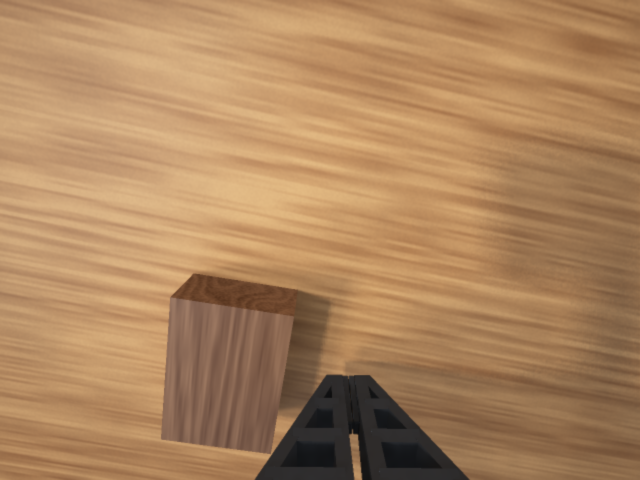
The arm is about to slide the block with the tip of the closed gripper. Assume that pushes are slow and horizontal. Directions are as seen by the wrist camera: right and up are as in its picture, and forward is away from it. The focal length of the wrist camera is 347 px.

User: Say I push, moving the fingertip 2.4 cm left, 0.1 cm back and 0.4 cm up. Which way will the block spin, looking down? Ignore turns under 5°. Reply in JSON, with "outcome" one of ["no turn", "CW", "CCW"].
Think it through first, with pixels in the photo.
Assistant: The push goes from (347, 380) to (265, 370).
In the photo, it goes mostly left.
The center of mass is at (231, 362).
The push's line passes through the center of mass.
Pushing left, through the center of mass, slides it with almost no turn.
Answer: {"outcome": "no turn"}
